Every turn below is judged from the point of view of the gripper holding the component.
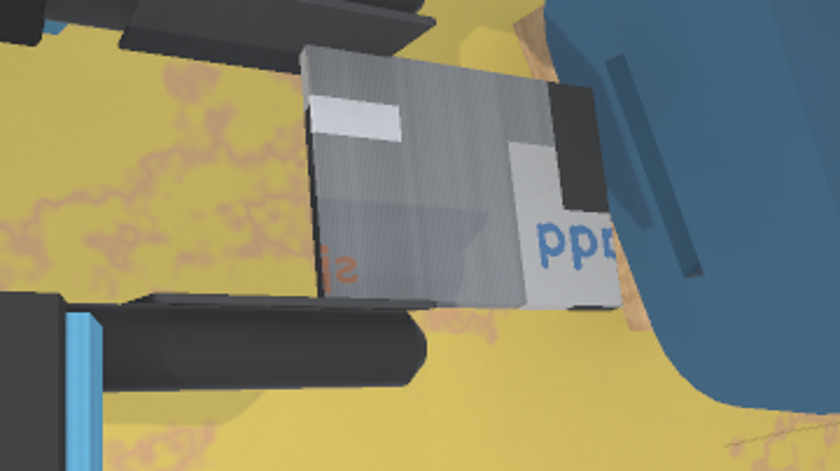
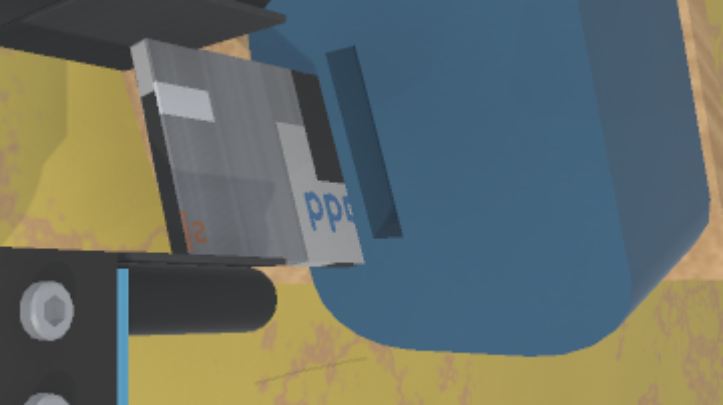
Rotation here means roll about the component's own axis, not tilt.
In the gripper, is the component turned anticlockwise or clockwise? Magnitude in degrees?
12° anticlockwise
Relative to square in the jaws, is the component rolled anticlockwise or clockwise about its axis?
Anticlockwise
